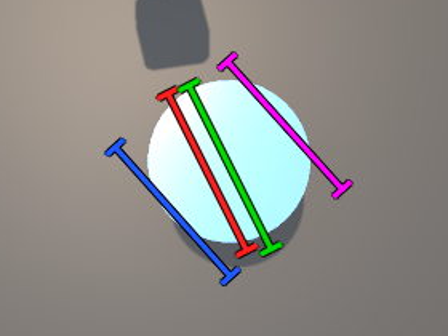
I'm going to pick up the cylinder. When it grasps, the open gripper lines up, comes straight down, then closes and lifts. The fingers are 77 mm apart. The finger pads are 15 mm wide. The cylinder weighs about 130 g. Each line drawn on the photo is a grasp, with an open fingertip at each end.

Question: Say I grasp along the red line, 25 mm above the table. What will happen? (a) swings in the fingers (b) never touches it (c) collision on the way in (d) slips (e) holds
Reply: e
